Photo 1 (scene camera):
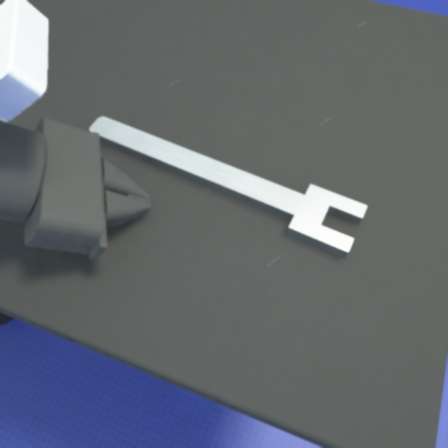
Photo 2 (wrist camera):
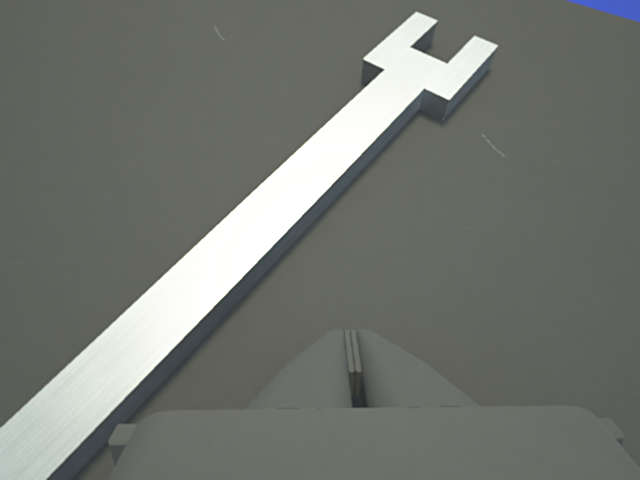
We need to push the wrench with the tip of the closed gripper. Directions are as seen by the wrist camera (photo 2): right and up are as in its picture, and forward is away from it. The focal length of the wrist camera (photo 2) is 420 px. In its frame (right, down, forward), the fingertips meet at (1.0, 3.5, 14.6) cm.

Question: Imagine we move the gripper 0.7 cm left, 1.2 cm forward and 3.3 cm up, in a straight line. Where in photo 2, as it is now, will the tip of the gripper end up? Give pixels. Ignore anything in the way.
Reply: (328, 246)

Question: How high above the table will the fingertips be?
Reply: 1.4 cm

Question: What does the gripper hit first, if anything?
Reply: Nothing
